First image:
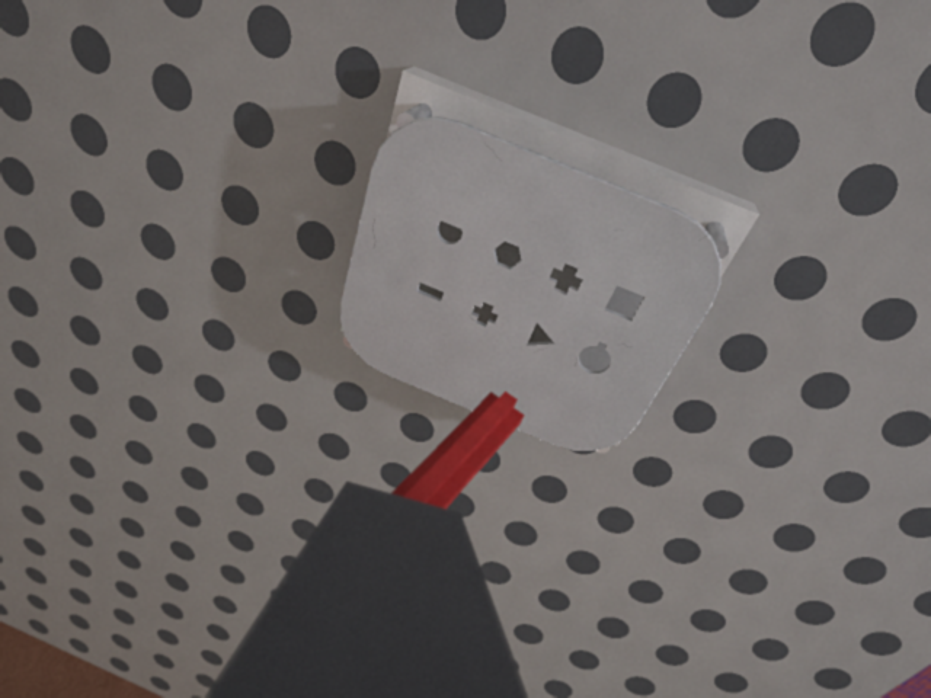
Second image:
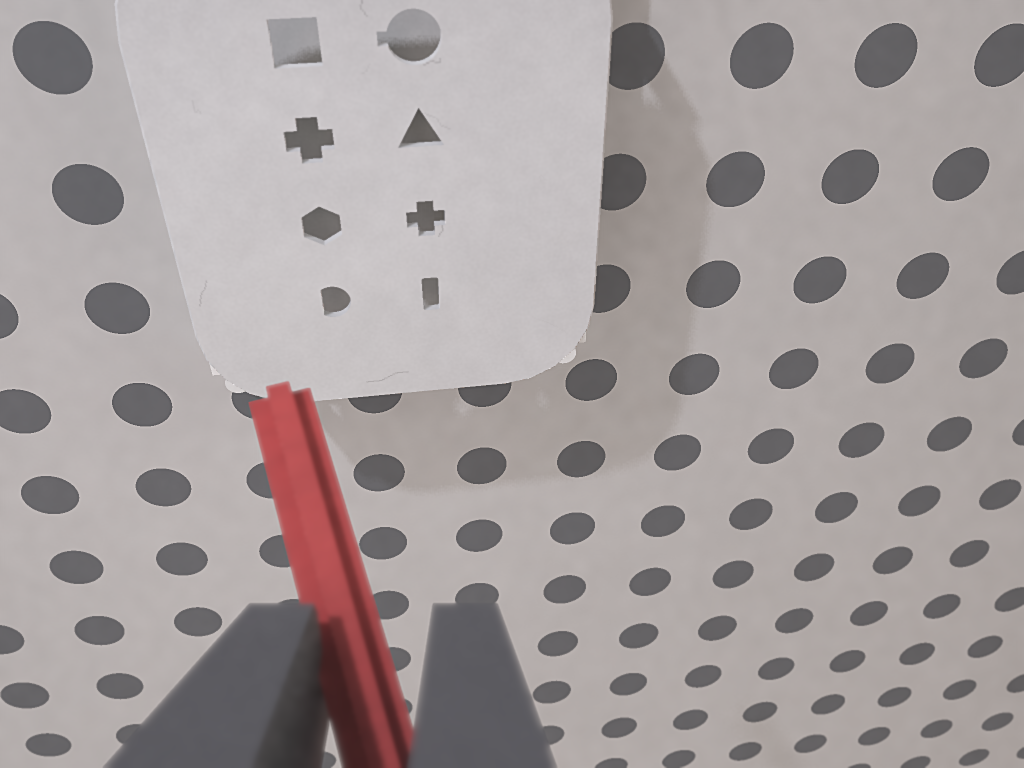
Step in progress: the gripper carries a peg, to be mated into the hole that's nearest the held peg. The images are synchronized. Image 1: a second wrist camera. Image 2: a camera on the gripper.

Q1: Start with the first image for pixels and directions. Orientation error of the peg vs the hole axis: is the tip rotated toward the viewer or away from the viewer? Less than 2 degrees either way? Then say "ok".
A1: Toward
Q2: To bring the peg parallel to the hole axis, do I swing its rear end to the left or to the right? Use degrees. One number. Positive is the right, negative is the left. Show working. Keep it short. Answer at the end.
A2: Tip at (506, 407)
20 mm back along its center line: (439, 479)
If it were straight, that would be at (480, 481)
The difference has a component of 41.4 px to the left
At about 6.53 px/mm, that's 41.4 / 6.53 = 6.3 mm
Its rear end leans asin(6.3 / 20) = 18° that way, so its tip points to the right
Final answer: +18
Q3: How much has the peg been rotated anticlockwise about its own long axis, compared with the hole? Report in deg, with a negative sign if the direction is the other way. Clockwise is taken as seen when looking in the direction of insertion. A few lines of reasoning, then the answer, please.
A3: Across its tip, its midline runs from (489, 395) to (523, 419)
Matched to the hole, that would run from (489, 395) to (523, 418)
So it's rolled about 1° clockwise
Final answer: -1
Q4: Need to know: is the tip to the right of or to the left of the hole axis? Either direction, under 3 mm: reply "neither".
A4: Left
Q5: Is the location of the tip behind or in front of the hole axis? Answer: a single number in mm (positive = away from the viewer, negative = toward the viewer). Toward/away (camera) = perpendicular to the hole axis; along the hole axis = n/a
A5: -2.9
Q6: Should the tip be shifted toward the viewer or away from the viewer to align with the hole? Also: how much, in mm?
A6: 2.9 mm away
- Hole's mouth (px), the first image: (565, 279)
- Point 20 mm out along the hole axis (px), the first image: (555, 312)
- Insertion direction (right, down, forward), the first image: [0.24, -0.50, 0.83]
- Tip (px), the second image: (280, 400)
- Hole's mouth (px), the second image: (309, 140)
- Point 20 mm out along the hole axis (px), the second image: (306, 193)
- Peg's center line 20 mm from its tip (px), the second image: (321, 546)
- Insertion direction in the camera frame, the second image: [-0.15, -0.61, 0.77]
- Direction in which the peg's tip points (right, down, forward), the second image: [-0.35, -0.78, 0.51]
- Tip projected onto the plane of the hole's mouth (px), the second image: (298, 163)
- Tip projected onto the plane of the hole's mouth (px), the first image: (555, 265)
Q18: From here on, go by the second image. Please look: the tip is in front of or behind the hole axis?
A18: Behind
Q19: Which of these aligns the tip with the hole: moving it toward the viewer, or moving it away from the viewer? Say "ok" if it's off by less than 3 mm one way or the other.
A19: Toward
